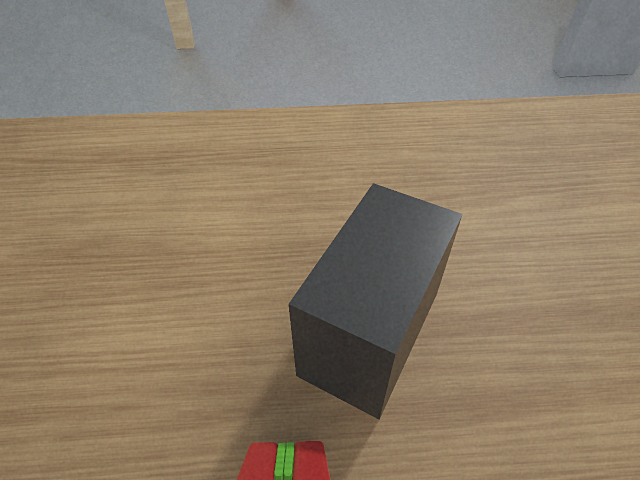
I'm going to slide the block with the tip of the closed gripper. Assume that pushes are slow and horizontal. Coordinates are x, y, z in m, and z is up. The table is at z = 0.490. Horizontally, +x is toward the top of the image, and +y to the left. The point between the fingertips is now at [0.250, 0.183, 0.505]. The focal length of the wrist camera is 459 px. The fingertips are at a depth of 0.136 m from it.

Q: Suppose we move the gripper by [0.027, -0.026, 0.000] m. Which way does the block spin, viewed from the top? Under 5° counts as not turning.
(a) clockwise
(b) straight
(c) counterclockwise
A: c
